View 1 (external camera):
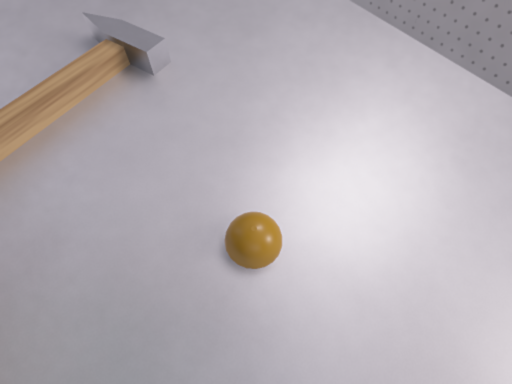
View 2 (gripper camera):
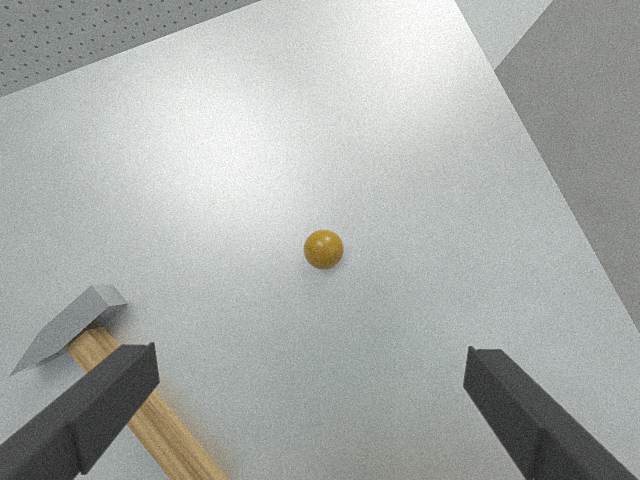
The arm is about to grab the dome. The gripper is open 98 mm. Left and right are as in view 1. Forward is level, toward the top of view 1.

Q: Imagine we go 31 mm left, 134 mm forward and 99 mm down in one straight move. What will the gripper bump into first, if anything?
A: Nothing
